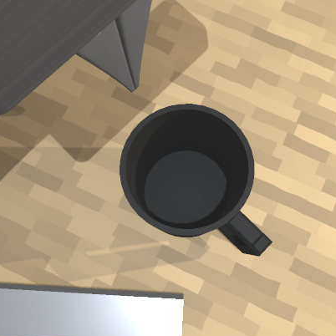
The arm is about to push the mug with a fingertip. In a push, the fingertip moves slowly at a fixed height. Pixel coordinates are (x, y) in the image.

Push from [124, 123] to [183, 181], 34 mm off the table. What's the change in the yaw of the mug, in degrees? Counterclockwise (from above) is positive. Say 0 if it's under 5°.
0
